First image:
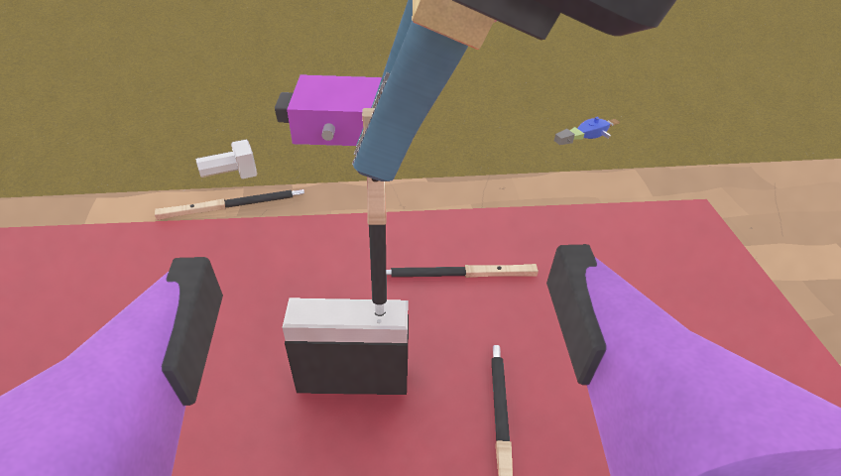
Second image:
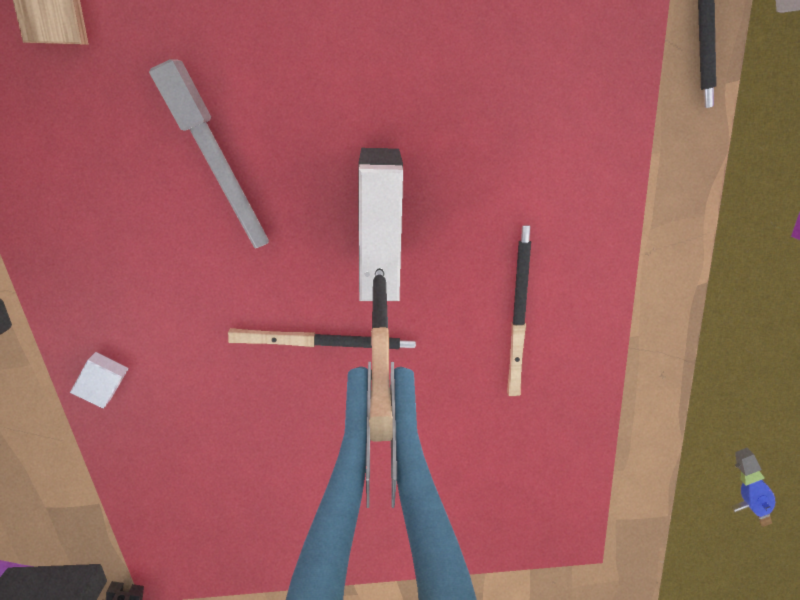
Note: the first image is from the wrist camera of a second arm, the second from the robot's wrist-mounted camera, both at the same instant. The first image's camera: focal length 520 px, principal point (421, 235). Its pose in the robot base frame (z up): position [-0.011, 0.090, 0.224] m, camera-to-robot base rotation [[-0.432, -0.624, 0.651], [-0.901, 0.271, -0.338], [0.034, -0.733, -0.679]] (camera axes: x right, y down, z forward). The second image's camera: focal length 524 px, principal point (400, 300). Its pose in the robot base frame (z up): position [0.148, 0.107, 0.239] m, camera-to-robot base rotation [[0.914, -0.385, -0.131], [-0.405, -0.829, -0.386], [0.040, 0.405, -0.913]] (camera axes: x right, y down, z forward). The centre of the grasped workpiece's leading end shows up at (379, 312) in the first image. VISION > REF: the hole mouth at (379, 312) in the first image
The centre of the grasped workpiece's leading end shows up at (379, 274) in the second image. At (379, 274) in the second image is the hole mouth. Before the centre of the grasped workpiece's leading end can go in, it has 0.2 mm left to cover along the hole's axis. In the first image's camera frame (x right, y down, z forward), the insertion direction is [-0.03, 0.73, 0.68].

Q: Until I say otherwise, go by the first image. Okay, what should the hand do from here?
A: Roll the grasped workpiece 2° clockwise, as seen from its rear end. Then slide it straight in.
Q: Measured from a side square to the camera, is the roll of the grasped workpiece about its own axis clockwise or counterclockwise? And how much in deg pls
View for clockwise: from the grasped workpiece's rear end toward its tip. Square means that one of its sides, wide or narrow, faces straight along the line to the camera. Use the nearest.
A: Unclear from this view: probably between 9° clockwise and 23° counterclockwise. I'd look again from closer, or from another side.
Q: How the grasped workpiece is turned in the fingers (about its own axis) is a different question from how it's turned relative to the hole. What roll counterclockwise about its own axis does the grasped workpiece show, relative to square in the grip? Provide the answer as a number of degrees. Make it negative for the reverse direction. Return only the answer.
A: 2
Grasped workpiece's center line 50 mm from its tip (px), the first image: (377, 222)
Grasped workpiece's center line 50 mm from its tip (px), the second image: (380, 335)
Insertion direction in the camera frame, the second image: [-0.04, -0.41, 0.91]
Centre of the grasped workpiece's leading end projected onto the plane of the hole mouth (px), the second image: (379, 274)
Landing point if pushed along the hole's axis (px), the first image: (379, 312)
